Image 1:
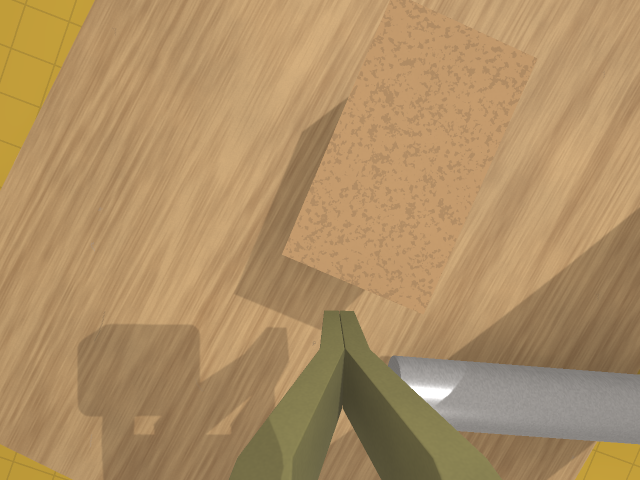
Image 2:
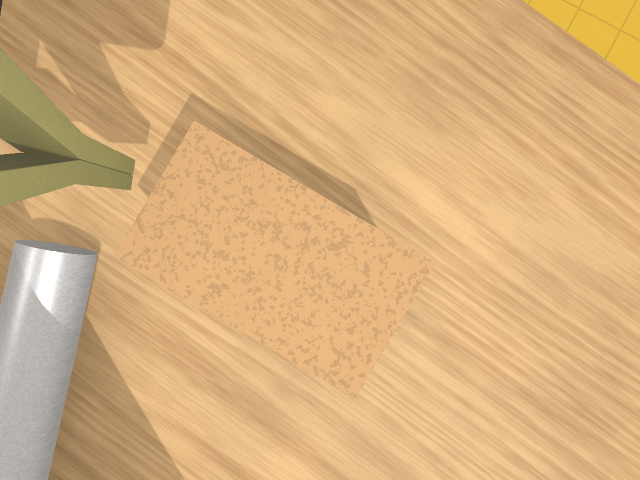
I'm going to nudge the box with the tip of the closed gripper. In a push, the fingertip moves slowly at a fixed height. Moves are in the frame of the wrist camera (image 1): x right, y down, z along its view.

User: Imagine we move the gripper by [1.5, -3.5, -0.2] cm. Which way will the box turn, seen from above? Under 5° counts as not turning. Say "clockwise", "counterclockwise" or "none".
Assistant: none
